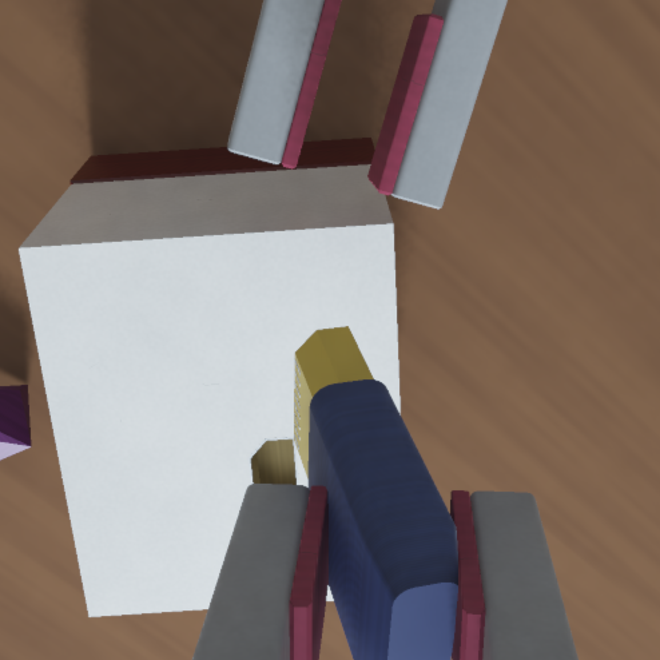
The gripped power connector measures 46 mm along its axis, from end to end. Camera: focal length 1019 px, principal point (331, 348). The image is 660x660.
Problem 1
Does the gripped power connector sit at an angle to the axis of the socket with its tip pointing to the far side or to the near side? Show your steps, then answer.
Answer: Tip at (319, 392)
30 mm back along its center line: (378, 538)
If it were straight, that would be at (323, 503)
The difference has a component of 41.0 px to the far side
At about 7.1 px/mm, that's 41.0 / 7.1 = 5.8 mm
Its rear end leans asin(5.8 / 30) = 11° that way, so its tip points to the near side
Answer: near side
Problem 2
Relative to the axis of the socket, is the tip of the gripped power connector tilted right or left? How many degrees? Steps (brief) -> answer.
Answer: Tip at (319, 392)
30 mm back along its center line: (378, 538)
If it were straight, that would be at (323, 503)
The difference has a component of 57.5 px right
At about 8.34 px/mm, that's 57.5 / 8.34 = 6.9 mm
Its rear end leans asin(6.9 / 30) = 13° that way, so its tip points left
Answer: left, 13°
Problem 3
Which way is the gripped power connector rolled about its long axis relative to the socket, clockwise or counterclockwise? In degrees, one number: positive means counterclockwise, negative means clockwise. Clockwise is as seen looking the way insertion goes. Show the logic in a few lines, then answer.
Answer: Across its tip, its midline runs from (293, 395) to (344, 389)
Matched to the socket, that would run from (293, 397) to (344, 387)
So it's rolled about 4° clockwise
Answer: -4
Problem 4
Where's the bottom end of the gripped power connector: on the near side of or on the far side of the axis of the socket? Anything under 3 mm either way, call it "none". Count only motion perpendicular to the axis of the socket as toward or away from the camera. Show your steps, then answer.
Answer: Tip at (319, 392), socket at (275, 494)
Gap along the axis ≈ 30.0 mm
Pushed straight in, it lands at (316, 316)
Its miss has a component of 178.3 px to the near side
Scale that way ≈ 5.0 px/mm
Offset = 178.3 / 5.0 = 35.7 mm
Answer: near side
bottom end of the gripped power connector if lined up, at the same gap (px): (271, 594)
